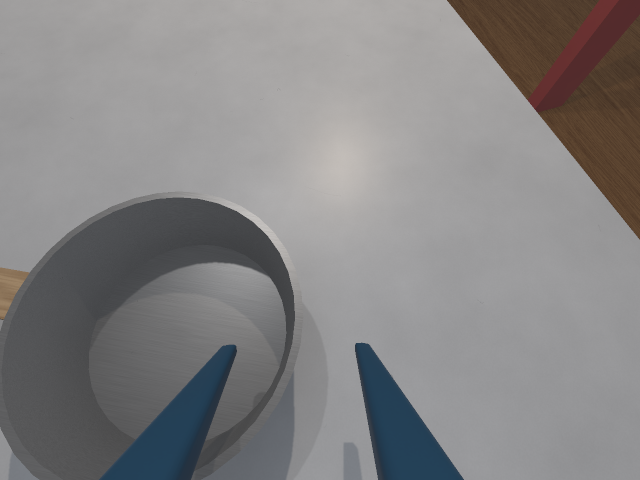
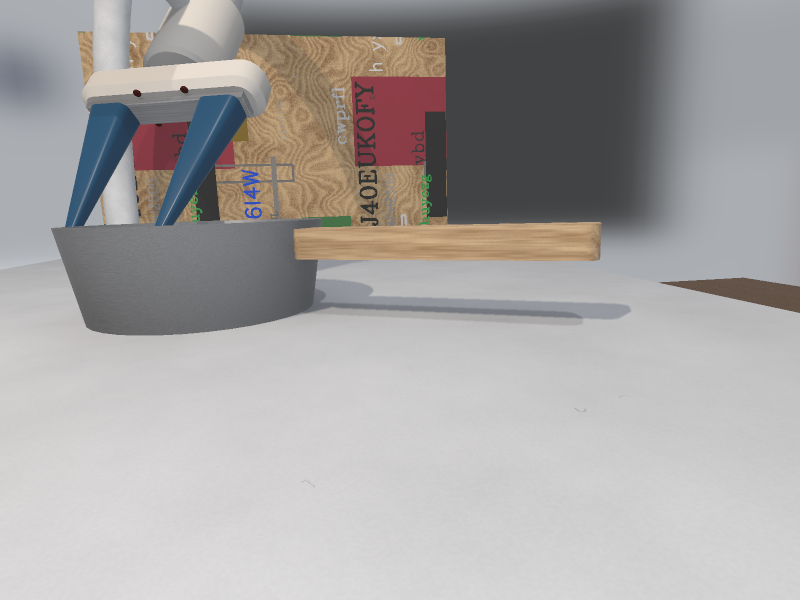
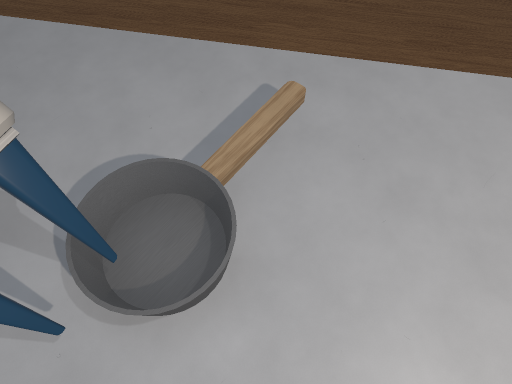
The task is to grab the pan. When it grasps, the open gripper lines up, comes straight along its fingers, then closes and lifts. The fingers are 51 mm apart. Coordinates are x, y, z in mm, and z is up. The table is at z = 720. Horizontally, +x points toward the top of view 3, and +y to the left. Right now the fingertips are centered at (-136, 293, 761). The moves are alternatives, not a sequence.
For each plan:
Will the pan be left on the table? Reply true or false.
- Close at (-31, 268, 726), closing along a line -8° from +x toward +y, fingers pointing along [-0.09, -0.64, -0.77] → true
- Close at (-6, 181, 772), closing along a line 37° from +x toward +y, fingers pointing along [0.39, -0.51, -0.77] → true
